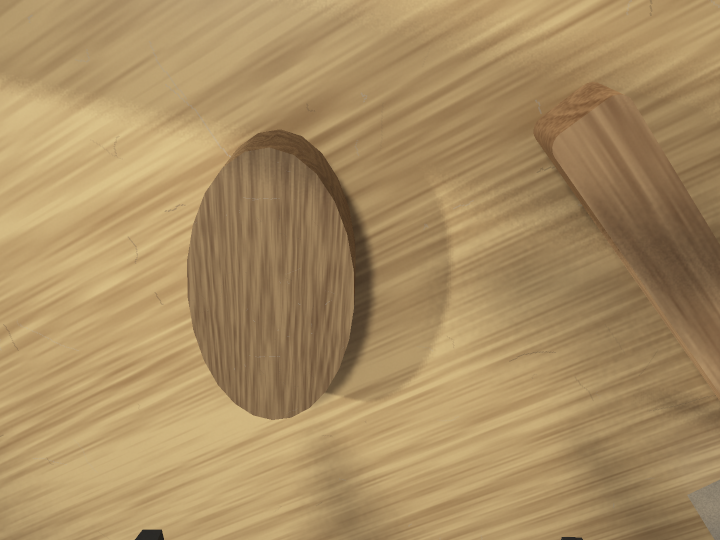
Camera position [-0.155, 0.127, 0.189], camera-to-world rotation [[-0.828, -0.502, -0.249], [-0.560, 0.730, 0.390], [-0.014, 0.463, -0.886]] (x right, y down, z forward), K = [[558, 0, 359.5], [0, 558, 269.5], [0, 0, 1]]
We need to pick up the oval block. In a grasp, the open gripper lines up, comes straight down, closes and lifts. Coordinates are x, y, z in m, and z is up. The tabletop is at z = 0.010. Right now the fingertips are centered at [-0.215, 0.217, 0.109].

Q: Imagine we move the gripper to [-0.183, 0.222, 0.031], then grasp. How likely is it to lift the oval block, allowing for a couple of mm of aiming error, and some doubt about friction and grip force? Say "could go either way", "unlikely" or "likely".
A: could go either way
